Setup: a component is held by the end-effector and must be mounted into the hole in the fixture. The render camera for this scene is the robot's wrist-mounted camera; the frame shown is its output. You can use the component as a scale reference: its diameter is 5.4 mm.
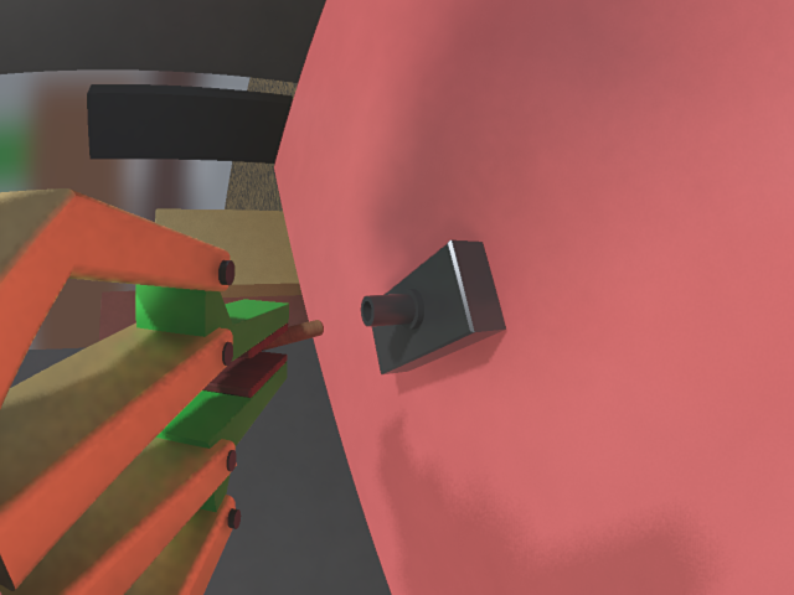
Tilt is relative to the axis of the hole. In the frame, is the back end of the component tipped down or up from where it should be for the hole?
down

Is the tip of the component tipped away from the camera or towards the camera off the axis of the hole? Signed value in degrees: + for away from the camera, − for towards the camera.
5

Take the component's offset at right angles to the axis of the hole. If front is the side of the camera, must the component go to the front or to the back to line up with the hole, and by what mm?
To the back, 4.0 mm.

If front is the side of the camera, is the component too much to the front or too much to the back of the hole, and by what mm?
Too much to the front, 4.0 mm.
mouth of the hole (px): (367, 311)
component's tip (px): (321, 326)
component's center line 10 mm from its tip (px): (293, 333)
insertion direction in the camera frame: [0.87, -0.03, 0.49]
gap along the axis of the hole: 0.0189 m
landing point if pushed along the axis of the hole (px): (372, 323)
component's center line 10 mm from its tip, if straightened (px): (292, 328)
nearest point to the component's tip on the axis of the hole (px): (316, 313)
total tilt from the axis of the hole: 11 deg
